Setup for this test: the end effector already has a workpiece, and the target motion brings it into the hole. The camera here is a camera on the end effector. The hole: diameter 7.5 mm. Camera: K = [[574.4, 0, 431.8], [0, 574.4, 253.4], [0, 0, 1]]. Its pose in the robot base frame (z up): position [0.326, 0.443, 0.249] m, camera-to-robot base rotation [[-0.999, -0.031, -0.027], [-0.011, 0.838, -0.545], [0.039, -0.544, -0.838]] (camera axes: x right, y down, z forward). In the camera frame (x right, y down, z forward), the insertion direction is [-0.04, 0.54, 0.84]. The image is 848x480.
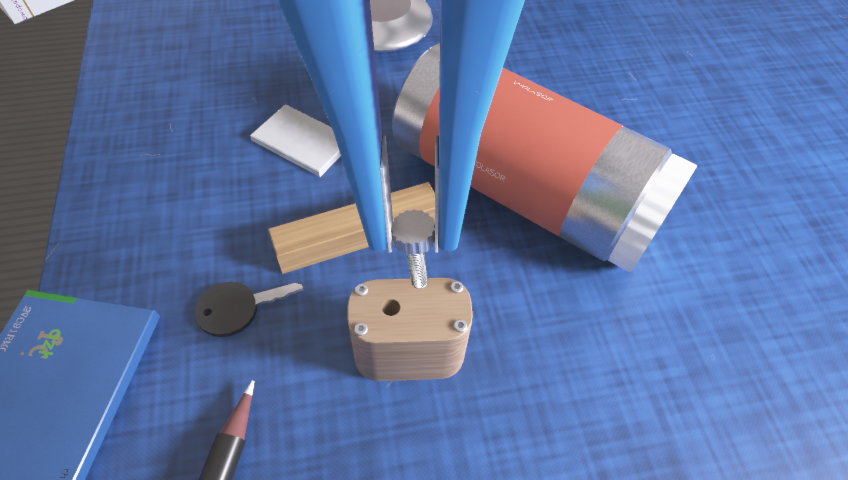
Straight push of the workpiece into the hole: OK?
Not yet. Tilt the workpiece's top 4.7 deg right and 4.2 deg closer to the camera, pivoting on its leading end. Shift the workpiece 10.8 mm left and 3.2 mm farther from the camera. Then slide it straight in.
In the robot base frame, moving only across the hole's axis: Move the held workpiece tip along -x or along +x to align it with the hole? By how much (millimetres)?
+x, 10.9 mm
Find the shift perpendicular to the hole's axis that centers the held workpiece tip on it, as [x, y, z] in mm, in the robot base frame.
[10.9, -2.8, 0.0]
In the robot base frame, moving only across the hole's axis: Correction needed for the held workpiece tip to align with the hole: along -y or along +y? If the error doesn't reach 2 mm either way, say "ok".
-y
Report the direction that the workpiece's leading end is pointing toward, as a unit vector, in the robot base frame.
[-0.09, 0.07, -0.99]
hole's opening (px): x=391, y=307
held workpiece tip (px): x=419, y=282
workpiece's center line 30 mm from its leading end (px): x=413, y=229
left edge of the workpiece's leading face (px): x=411, y=282
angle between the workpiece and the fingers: 2.7 deg
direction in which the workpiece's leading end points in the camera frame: [0.05, 0.60, 0.80]
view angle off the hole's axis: 27.7 deg
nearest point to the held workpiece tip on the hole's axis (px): x=389, y=274
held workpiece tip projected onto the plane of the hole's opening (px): x=417, y=314
